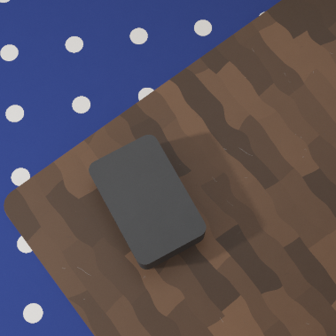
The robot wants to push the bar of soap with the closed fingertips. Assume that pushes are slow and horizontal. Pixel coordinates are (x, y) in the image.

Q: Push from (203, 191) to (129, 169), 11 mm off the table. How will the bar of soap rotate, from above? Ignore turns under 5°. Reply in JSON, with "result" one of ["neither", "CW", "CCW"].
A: {"result": "CCW"}
